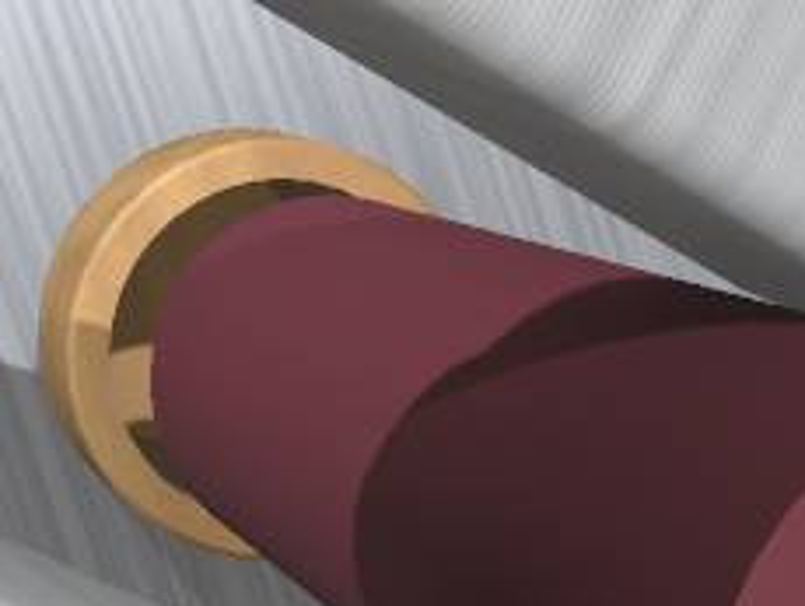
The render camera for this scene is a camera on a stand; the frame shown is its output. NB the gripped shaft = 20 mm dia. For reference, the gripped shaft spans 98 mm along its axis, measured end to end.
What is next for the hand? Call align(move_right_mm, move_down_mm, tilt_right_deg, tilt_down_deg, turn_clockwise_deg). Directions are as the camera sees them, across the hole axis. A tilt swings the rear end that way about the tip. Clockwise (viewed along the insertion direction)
align(-0.1, 0.0, 0, 0, 0)
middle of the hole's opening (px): [279, 349]
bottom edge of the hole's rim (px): [279, 521]
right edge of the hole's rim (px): [445, 345]
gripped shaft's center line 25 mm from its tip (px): [436, 428]
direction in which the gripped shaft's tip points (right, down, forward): [-0.26, 0.01, 0.97]
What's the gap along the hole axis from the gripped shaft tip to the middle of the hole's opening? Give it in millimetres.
Unclear when looking along the axis: roughly 1 to 23 mm. A side view would help.
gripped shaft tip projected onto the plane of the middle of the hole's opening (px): [281, 350]
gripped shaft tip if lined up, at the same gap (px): [326, 374]
